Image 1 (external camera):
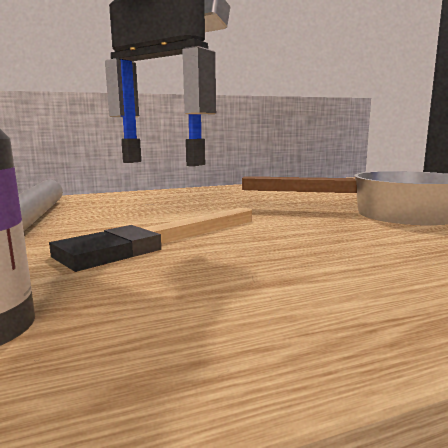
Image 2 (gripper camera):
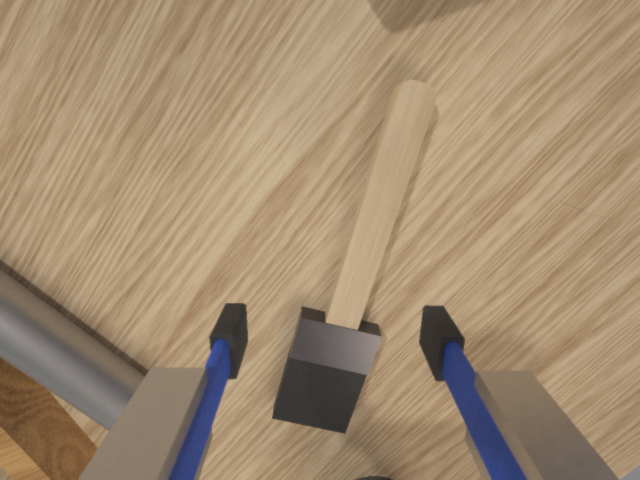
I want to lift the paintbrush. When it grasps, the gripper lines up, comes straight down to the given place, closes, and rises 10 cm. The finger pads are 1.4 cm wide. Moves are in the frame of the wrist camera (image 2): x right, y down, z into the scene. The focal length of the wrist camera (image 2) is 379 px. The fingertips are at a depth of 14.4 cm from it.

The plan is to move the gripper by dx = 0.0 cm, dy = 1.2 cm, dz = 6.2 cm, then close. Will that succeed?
Yes

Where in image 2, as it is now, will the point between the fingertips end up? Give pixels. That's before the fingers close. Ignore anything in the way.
(330, 321)
